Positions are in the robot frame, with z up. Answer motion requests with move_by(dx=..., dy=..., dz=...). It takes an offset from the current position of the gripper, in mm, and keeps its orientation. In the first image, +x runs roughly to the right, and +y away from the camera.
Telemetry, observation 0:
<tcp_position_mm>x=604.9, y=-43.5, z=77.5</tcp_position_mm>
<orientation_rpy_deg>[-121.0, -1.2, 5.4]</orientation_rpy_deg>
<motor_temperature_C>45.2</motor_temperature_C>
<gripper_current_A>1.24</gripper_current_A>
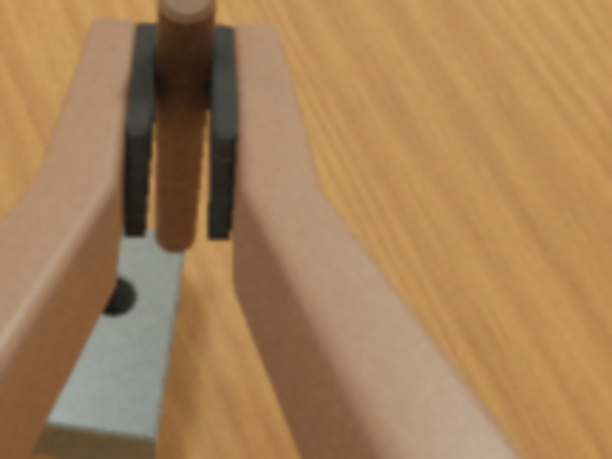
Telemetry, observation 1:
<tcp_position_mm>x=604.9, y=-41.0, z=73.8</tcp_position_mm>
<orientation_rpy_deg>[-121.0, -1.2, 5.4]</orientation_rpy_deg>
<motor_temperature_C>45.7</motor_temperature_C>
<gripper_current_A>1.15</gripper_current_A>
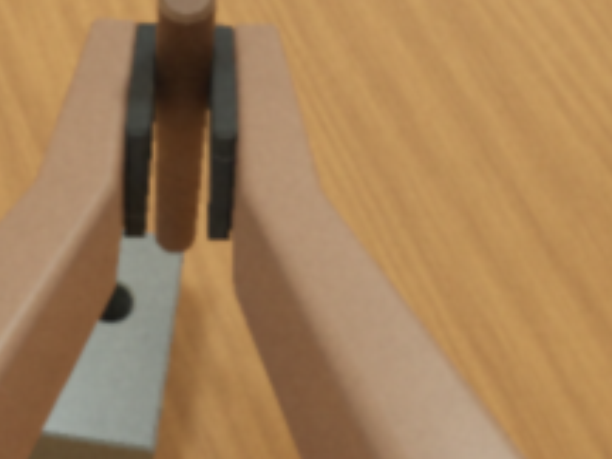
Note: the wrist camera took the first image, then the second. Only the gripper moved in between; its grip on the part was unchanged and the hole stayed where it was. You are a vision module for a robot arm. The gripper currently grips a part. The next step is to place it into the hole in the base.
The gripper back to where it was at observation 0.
move_by(dx=0.0, dy=-2.5, dz=3.7)
